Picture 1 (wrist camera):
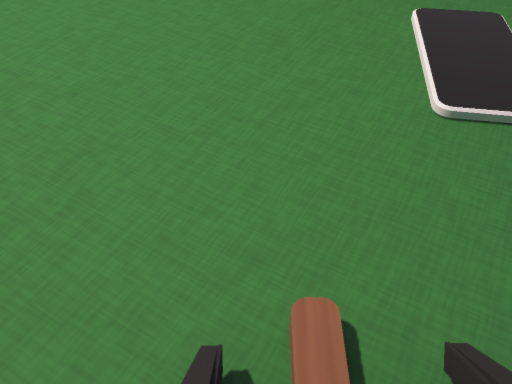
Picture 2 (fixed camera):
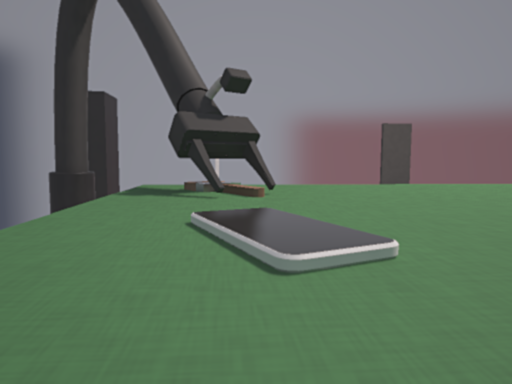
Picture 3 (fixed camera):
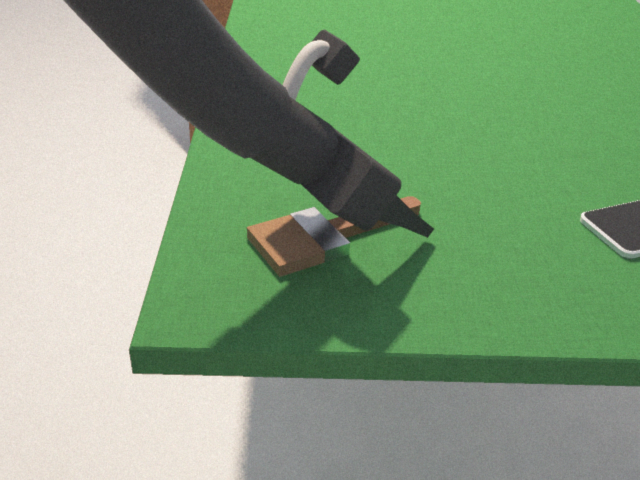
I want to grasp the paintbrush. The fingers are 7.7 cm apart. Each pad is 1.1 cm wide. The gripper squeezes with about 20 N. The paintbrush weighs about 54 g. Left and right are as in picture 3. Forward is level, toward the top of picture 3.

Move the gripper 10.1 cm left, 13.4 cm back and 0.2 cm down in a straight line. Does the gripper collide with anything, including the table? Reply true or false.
true
